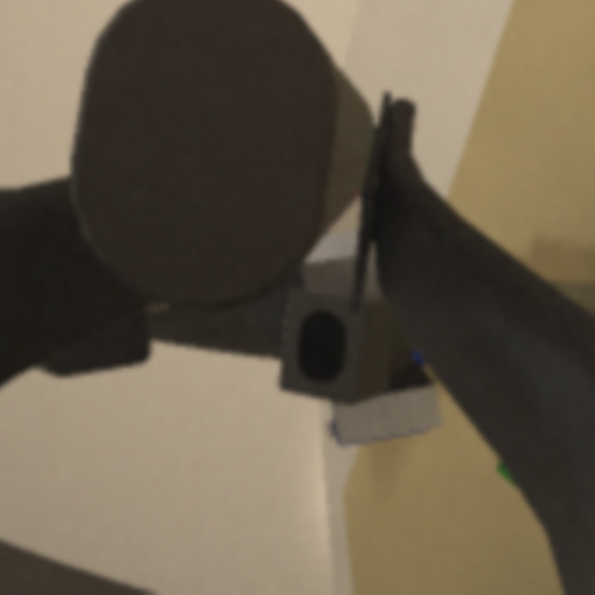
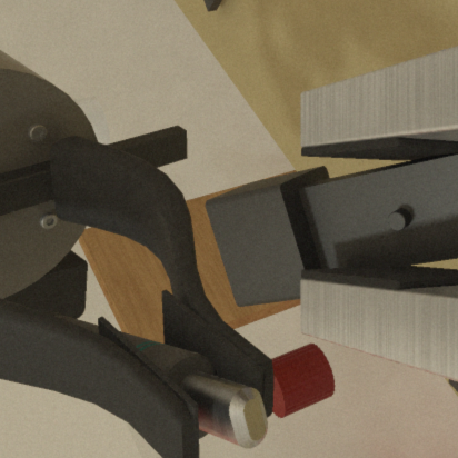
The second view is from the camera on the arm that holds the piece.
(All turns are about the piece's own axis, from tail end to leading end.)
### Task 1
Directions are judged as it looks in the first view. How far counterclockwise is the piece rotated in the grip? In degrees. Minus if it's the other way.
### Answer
-16
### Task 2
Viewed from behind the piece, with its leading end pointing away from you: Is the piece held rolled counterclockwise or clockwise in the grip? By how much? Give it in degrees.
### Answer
16° counterclockwise
